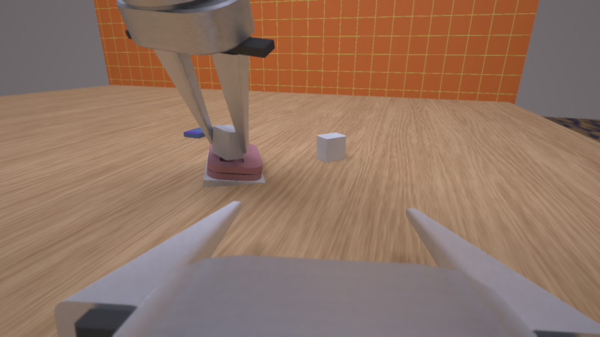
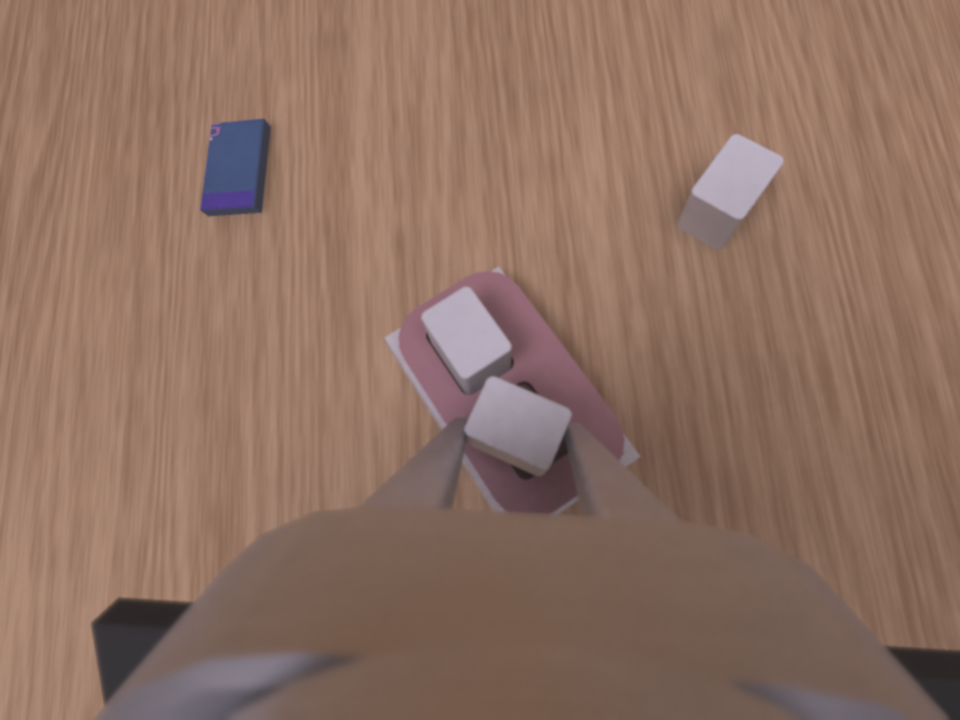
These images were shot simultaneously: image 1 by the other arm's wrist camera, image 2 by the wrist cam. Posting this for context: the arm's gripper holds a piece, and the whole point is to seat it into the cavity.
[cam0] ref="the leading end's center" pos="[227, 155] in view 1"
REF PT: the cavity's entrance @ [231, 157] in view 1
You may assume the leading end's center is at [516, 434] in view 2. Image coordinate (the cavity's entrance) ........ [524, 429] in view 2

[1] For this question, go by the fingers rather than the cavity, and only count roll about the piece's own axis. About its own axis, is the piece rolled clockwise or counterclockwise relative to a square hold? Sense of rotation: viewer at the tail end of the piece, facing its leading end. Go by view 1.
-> clockwise
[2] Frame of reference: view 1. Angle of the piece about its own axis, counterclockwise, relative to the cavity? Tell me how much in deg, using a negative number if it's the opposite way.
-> 32
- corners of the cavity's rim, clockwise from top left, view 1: [220, 152], [242, 153], [244, 162], [219, 161]
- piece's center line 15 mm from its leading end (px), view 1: [228, 138]
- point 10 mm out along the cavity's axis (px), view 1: [232, 146]
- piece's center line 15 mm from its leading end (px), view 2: [517, 426]
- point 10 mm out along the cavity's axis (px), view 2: [526, 423]
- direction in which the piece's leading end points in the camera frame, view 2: [0.05, 0.28, 0.96]
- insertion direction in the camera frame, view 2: [0.05, 0.28, 0.96]
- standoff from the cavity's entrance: 1.5 mm
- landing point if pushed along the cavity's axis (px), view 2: [516, 435]
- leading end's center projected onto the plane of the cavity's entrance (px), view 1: [227, 157]
